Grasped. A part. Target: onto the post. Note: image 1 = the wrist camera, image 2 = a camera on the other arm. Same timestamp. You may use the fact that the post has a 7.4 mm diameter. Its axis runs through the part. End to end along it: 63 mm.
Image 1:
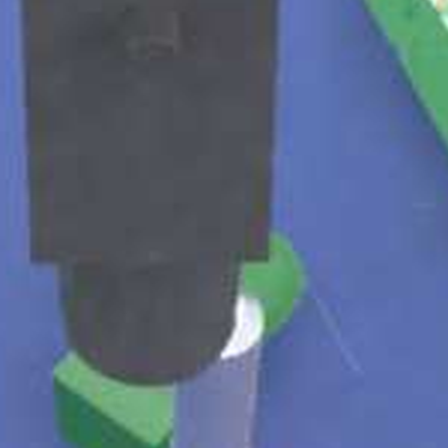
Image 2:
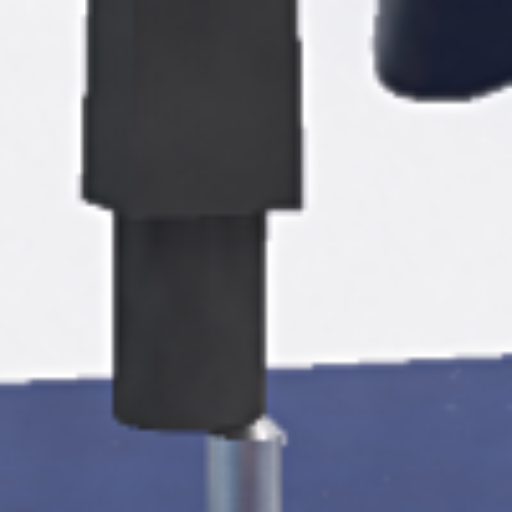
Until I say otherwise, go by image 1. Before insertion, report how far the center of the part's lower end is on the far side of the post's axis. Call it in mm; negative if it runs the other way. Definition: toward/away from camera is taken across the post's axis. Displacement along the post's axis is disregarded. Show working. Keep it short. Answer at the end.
Image 1: bottom at (149, 312), post at (220, 308)
Image 2: bottom at (189, 417), post at (245, 415)
Let g be the gap along the axis, d the offset away from image 1's camera, and s the offset to the right in image 1
s ≈ -5.9 mm
In image 1 it looks -0.8 mm out along the axis: 0.54 g + 0.84 d + 0.03 s = -0.8
In image 2 it looks -0.2 mm out along the axis: 0.98 g + 0.19 d + 0.06 s = -0.2
Solving: g = 0.3 mm, d = -1.0 mm
So: -1.0
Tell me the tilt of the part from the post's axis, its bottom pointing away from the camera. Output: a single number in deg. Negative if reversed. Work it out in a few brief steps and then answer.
If it were straight, the part would be seen about 32° from end-on
It's seen about 32° from end-on
Its top leans 32 - 32 = 0°
So: 0
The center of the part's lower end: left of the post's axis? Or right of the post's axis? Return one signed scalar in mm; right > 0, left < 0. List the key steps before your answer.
Bottom at (149, 312), post at (220, 308)
Gap along the axis ≈ 0.3 mm
Pushed straight on, it lands at (149, 314)
Its miss has a component of 70.7 px left
Scale that way ≈ 11.96 px/mm
Offset = 70.7 / 11.96 = 5.9 mm
So: -5.9
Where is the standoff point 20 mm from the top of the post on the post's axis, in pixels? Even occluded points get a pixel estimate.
(230, 161)
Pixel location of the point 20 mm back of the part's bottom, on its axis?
(149, 165)
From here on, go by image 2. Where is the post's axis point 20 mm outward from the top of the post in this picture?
(247, 206)
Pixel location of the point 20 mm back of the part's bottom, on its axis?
(189, 206)
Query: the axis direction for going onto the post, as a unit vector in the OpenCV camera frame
[0.02, 0.94, 0.35]
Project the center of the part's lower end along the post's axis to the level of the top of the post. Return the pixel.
(189, 421)
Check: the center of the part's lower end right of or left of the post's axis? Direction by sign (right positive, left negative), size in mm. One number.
-5.5
